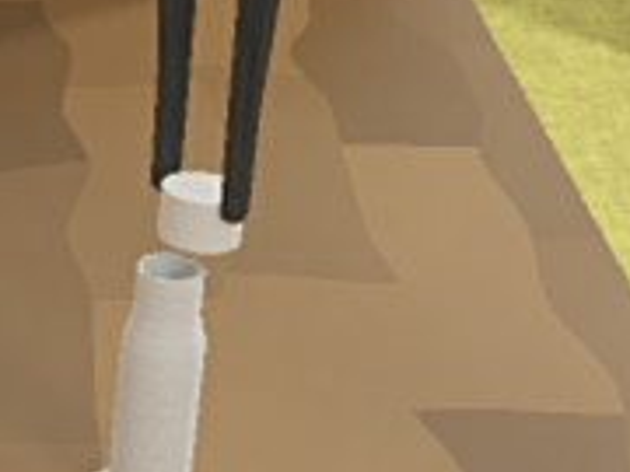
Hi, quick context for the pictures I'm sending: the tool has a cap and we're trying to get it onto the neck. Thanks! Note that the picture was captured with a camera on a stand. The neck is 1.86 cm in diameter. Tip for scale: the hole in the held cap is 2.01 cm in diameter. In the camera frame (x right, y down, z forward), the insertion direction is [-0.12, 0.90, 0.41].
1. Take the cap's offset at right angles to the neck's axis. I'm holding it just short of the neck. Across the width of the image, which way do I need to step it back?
To the left.
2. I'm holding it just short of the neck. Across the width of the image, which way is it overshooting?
To the right.
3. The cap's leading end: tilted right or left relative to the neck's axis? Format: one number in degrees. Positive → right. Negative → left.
-1
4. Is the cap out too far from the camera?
Yes
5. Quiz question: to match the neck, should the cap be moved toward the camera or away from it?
Toward it
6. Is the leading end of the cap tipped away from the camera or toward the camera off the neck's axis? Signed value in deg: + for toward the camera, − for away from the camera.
2
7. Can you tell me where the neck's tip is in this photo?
(170, 267)
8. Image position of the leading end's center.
(197, 237)
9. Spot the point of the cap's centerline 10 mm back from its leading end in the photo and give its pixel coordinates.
(202, 204)
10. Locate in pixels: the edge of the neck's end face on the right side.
(204, 270)
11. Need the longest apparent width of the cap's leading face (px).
82 px
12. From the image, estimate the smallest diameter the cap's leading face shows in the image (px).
31 px
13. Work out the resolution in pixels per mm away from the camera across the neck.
1.5
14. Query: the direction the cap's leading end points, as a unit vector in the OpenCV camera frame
[-0.15, 0.91, 0.38]
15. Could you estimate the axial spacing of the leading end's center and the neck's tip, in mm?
6.5 mm
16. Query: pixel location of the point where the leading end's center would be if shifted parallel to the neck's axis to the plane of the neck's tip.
(195, 258)
